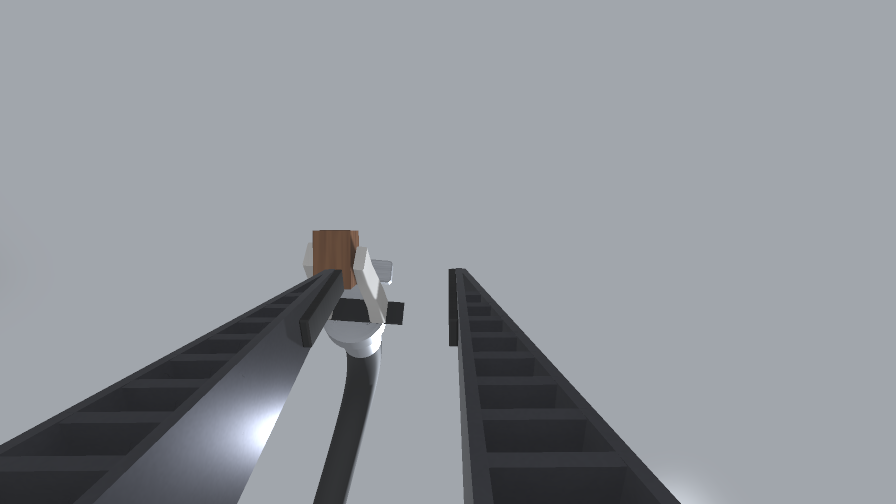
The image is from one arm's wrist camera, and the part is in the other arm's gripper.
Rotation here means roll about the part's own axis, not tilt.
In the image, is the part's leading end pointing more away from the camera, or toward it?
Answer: toward
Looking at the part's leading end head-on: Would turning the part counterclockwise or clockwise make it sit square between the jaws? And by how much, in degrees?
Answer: clockwise, 5°
